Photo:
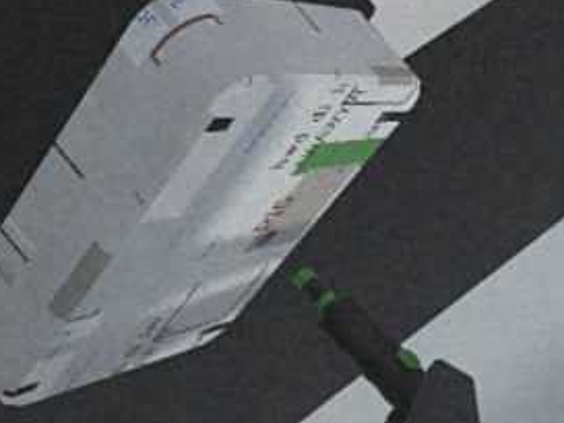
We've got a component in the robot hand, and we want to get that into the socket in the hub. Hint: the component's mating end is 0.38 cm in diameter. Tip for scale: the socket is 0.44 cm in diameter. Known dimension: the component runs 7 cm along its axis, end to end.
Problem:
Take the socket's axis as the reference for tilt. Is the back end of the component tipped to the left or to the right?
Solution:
right
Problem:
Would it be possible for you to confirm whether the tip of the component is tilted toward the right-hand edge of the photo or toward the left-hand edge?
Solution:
It is tilted toward the left-hand edge.
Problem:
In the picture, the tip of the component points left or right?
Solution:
left
